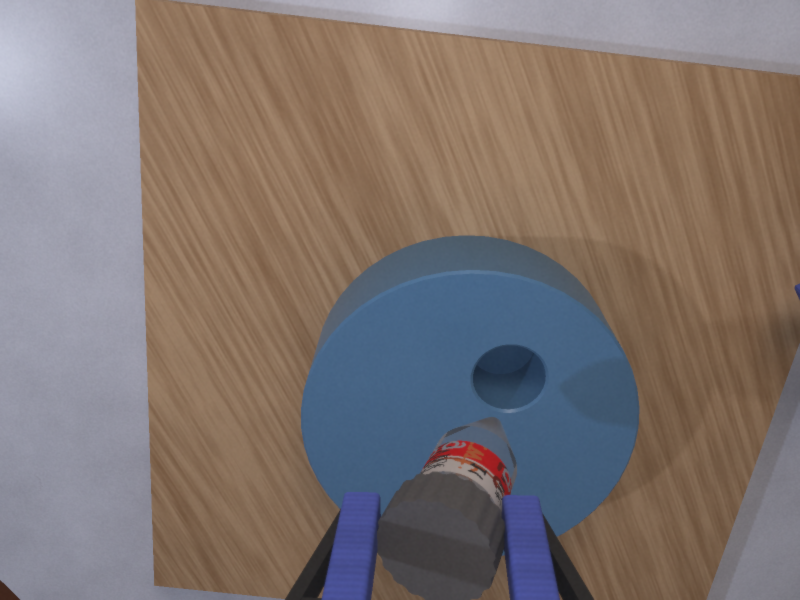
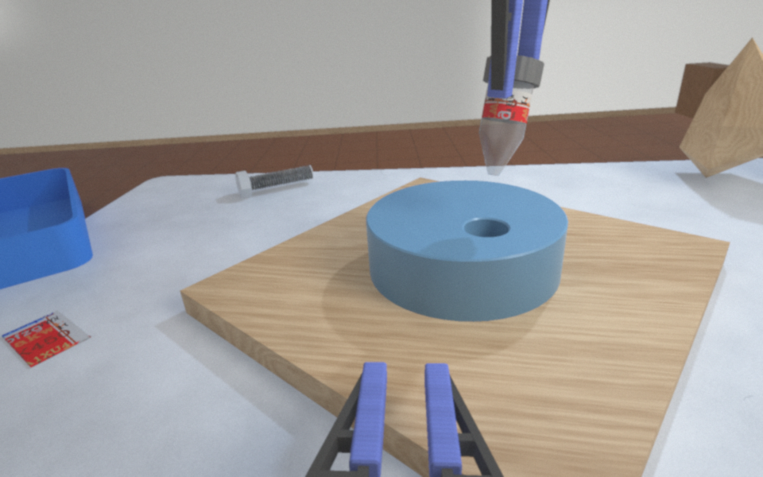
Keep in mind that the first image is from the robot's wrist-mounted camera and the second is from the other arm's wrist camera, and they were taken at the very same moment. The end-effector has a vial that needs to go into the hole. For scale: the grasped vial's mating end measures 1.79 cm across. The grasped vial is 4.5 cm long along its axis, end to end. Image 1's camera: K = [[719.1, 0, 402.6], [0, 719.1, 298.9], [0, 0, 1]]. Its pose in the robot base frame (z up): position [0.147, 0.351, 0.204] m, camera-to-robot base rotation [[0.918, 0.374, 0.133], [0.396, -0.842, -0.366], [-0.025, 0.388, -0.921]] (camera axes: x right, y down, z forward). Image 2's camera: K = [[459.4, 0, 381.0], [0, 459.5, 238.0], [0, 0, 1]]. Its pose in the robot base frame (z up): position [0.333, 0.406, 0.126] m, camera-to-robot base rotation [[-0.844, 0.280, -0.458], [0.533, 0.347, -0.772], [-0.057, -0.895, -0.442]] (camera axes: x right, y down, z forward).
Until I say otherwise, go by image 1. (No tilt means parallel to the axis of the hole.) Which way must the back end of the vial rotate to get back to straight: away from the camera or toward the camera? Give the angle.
Away from the camera, 5°
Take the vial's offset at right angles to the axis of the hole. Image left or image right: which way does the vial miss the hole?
Image left
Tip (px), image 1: (492, 425)
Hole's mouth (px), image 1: (509, 379)
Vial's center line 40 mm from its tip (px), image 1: (442, 534)
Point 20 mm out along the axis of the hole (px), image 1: (519, 421)
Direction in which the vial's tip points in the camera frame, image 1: [0.34, -0.35, 0.88]
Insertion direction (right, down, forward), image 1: [0.02, -0.39, 0.92]
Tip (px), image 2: (493, 175)
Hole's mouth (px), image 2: (486, 226)
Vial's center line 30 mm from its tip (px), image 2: (507, 100)
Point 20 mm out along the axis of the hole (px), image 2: (488, 182)
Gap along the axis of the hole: 21.1 mm
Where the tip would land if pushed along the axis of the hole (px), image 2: (490, 221)
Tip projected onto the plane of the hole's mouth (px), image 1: (485, 380)
